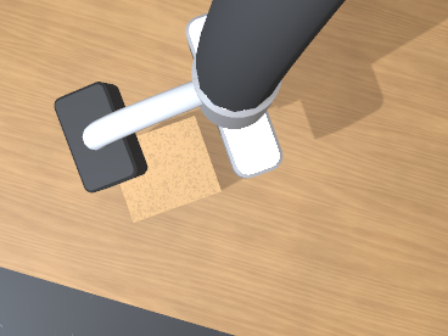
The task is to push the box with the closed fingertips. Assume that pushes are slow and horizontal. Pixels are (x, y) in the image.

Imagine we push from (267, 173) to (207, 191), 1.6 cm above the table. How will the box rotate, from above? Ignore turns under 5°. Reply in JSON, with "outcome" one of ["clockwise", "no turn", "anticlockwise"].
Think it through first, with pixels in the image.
In the image, it goes mostly left.
The center of mass is at (167, 169).
The push's line passes below the center of mass.
Pushing left, below the center of mass, turns it clockwise.
Answer: {"outcome": "clockwise"}
